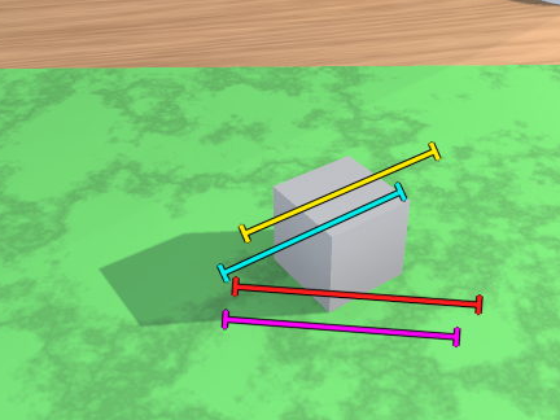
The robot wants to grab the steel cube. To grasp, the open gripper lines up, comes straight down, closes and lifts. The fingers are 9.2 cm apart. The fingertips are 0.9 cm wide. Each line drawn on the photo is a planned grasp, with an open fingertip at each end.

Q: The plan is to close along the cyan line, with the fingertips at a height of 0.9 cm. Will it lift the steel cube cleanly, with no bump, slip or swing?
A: Yes.
